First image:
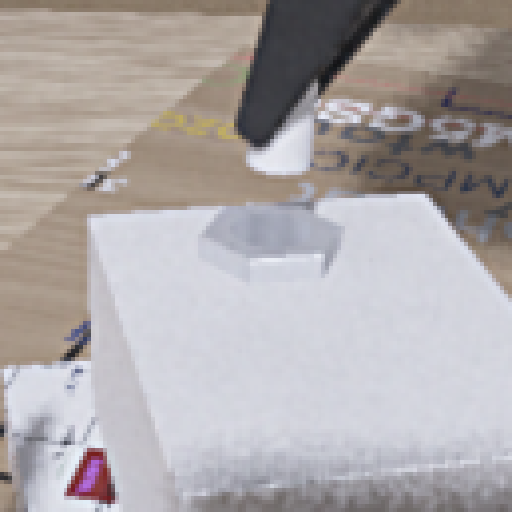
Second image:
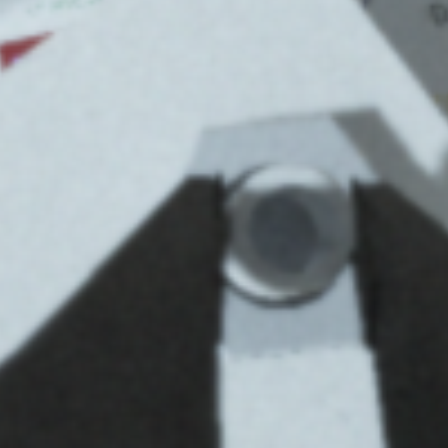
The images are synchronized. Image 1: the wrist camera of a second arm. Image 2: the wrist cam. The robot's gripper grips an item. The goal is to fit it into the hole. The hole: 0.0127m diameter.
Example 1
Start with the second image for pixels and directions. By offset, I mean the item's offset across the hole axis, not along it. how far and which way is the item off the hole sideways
0.9 mm left
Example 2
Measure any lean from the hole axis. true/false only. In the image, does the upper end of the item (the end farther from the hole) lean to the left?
false
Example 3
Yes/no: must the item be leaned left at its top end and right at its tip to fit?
yes
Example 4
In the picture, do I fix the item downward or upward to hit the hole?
Fix it upward in the picture.
